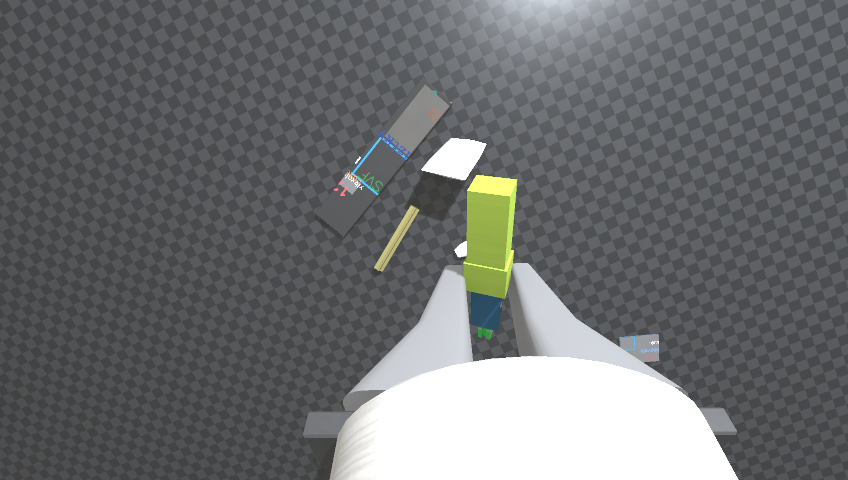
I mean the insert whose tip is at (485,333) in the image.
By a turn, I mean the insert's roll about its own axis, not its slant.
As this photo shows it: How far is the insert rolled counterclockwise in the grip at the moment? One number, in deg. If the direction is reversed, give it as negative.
-20
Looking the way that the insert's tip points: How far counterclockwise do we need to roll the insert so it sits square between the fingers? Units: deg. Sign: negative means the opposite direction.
20
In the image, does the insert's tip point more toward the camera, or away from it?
away
